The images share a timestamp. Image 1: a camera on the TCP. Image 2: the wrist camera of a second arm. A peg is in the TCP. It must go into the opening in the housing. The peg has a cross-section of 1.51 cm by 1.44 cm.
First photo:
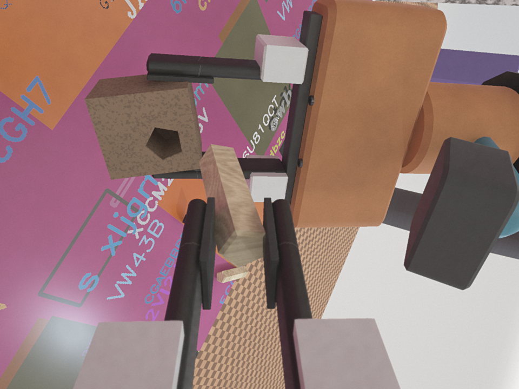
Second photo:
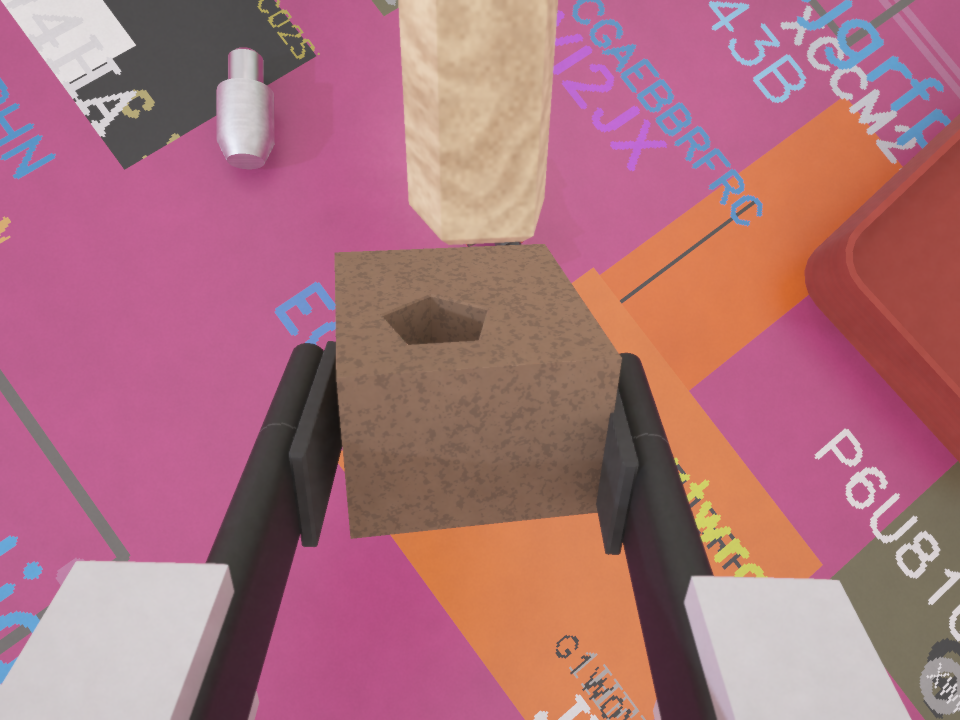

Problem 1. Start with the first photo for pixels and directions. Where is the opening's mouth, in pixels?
[164, 143]
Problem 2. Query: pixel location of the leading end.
[218, 158]
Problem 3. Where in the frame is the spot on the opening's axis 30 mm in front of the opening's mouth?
[158, 175]
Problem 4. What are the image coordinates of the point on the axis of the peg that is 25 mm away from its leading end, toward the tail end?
[227, 191]
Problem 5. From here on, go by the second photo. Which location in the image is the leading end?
[479, 220]
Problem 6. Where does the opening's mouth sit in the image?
[437, 319]
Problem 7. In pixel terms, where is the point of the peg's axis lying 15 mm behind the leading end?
[481, 78]
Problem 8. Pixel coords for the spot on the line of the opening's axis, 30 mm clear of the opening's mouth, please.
[437, 120]
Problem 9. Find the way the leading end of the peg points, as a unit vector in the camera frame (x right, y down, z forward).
[-0.01, 0.80, 0.60]
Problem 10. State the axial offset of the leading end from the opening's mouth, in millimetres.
24.7
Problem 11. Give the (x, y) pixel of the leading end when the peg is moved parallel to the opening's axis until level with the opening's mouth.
[474, 407]
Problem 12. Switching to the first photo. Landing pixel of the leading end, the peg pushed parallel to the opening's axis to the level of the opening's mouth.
[216, 134]
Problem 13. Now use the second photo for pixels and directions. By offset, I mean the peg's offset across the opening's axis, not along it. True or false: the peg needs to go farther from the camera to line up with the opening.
True
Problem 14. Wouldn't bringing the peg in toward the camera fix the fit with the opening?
No
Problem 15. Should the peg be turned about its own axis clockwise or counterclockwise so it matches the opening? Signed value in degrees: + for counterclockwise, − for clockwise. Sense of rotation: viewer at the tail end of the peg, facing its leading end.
+3
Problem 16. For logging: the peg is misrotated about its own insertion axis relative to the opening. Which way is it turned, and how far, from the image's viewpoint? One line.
clockwise 3 degrees
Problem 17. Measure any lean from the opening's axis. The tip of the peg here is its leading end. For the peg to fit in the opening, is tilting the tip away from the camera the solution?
No
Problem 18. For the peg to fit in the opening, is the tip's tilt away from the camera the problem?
Yes
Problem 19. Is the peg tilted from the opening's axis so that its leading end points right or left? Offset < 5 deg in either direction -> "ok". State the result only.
ok
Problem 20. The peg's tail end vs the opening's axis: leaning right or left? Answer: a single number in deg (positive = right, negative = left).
-1
